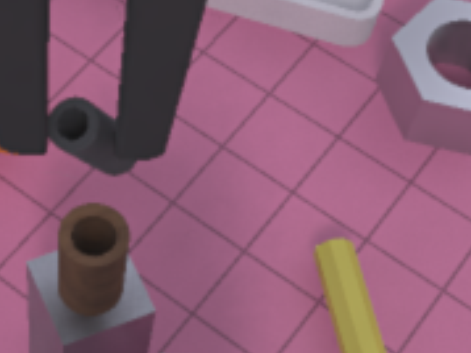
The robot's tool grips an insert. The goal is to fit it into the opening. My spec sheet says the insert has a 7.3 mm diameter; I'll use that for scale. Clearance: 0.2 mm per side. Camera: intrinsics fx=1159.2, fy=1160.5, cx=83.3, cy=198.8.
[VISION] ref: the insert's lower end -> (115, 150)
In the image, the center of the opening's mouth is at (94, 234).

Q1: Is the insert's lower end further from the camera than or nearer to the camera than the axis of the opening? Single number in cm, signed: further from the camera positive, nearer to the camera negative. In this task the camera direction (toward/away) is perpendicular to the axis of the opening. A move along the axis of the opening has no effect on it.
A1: -0.23

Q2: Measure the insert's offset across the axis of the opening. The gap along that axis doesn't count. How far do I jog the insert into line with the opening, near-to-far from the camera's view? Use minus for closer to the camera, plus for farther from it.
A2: +2.3 mm

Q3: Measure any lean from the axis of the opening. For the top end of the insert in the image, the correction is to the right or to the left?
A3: right

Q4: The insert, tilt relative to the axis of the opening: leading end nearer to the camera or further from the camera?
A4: further

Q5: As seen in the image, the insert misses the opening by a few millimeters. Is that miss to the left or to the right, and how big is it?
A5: To the right, 2.2 mm

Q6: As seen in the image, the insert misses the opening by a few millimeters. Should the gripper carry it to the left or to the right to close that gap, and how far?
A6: To the left, 2.2 mm

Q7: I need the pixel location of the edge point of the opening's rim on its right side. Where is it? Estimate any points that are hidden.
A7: (117, 235)

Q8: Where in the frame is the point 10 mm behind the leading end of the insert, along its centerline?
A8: (92, 136)

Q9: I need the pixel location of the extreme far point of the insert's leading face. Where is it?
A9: (114, 126)

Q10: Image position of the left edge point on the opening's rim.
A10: (71, 232)

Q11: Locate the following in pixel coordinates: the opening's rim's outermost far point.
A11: (95, 214)

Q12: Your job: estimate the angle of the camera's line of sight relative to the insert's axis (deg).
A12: 21

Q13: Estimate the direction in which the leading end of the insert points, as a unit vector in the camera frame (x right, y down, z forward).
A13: [0.34, 0.15, 0.93]

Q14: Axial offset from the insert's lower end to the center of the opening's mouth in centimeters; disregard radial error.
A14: 2.91 cm

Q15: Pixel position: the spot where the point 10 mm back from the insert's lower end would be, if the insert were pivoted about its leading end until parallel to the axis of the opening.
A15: (119, 110)

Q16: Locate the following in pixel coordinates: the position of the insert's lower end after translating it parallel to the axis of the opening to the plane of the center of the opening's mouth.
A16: (106, 247)

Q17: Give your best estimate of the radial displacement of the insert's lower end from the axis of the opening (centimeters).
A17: 0.32
